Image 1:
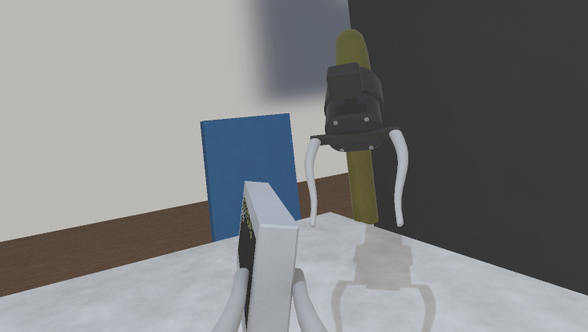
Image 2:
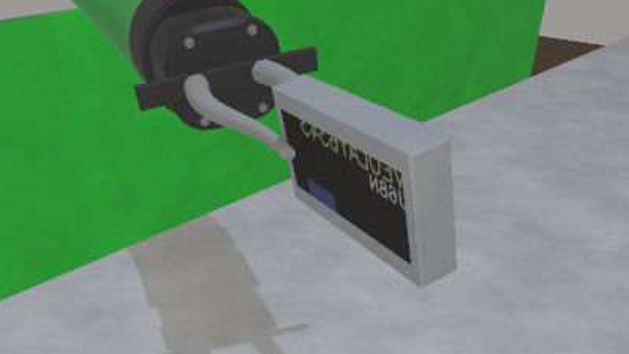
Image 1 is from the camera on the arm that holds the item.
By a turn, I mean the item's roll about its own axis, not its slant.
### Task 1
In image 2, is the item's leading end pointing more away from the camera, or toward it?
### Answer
toward
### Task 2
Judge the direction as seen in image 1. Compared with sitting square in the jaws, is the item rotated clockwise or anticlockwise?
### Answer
clockwise
